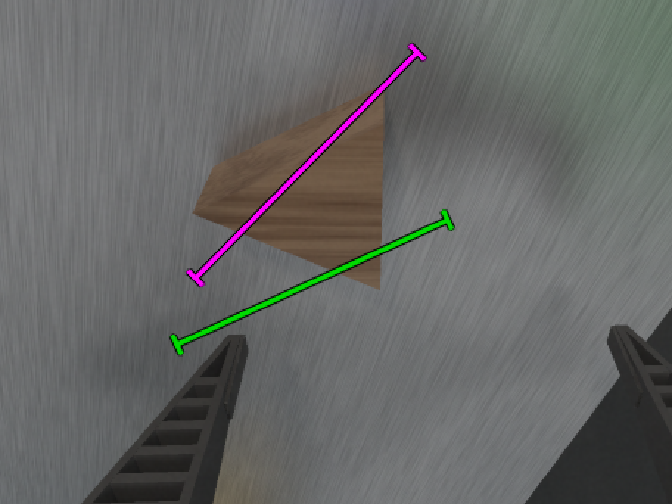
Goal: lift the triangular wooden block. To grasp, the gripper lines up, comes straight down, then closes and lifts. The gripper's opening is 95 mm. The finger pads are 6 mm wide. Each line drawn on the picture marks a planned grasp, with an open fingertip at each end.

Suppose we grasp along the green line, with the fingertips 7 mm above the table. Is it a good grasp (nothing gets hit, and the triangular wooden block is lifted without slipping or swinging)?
No
